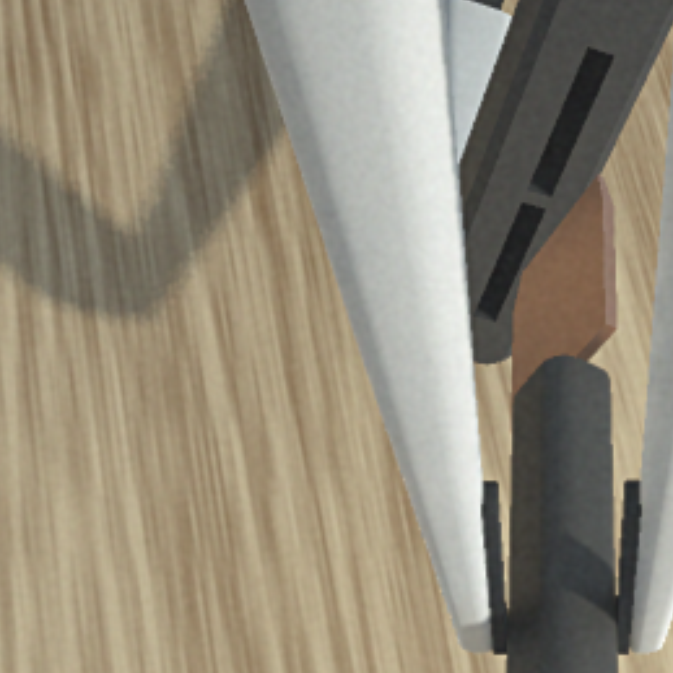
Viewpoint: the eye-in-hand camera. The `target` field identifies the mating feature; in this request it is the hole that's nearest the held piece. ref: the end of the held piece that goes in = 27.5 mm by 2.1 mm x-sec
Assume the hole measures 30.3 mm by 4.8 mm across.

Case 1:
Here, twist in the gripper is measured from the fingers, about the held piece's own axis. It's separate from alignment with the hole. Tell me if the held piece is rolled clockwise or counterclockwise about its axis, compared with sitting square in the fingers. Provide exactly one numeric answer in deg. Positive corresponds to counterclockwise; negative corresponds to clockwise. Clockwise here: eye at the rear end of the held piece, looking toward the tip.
-32
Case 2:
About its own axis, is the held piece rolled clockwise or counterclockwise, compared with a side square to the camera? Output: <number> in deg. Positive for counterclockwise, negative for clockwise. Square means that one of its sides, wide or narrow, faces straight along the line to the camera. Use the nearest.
-32
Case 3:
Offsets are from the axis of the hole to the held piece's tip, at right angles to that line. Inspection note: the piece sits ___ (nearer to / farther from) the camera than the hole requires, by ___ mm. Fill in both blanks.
Farther from, 1.8 mm
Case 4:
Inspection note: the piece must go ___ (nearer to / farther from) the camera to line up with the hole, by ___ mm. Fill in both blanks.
Nearer to, 1.8 mm
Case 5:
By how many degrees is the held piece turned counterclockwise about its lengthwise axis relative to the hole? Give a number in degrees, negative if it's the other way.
-11
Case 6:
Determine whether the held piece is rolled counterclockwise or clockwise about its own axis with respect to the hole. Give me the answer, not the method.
clockwise
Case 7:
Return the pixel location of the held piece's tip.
(561, 226)
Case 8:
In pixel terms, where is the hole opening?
(568, 126)
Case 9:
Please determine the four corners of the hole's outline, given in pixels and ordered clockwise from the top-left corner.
(587, 46), (615, 55), (551, 197), (526, 190)
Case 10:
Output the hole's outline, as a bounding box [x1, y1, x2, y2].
[526, 46, 615, 197]
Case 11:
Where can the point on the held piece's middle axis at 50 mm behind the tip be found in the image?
(561, 465)
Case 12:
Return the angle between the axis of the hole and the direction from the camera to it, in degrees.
37 degrees
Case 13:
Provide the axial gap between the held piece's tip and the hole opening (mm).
22.8 mm
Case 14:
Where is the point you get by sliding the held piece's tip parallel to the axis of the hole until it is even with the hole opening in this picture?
(561, 135)
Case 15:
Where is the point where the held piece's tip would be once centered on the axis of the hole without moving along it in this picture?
(568, 217)
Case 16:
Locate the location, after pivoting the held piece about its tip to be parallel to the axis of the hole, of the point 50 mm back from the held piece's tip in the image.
(561, 466)
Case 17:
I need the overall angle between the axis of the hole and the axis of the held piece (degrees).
0 degrees
